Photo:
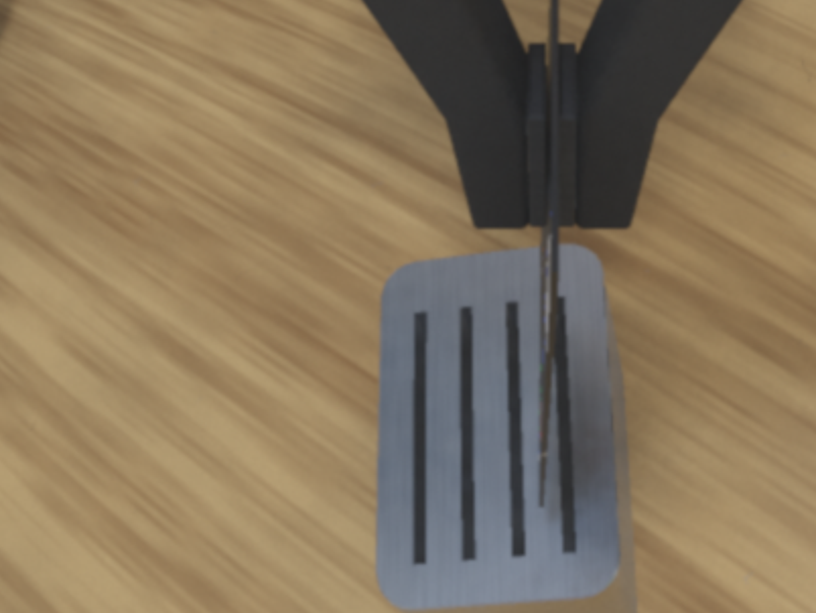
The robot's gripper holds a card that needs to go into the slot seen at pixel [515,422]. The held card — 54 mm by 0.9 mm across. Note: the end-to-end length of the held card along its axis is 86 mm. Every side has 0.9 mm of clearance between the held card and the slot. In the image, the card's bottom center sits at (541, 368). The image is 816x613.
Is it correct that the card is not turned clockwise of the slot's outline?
No

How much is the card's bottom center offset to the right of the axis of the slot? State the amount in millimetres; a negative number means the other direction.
9

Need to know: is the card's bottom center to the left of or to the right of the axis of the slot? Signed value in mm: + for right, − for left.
9

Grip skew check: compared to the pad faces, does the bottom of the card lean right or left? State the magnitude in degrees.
2° left

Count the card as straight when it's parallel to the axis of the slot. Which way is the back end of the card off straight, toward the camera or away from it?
Toward the camera, by 5°.

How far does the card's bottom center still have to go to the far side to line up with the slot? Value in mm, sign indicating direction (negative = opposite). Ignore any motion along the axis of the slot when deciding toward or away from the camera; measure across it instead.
0

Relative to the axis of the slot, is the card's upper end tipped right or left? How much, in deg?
8° right

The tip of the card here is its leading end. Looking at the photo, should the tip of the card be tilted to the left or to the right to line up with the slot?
To the right.

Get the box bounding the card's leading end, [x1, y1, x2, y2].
[538, 250, 544, 500]

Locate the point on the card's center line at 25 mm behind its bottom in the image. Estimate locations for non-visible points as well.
(544, 307)

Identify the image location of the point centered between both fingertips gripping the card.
(552, 189)

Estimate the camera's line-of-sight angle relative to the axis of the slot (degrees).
25

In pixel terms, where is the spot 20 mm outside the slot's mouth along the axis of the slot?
(496, 381)

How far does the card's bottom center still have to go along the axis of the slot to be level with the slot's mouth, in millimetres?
17 mm

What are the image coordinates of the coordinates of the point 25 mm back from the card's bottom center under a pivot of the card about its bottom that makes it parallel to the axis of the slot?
(519, 304)

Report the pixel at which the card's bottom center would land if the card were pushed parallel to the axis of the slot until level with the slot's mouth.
(554, 406)
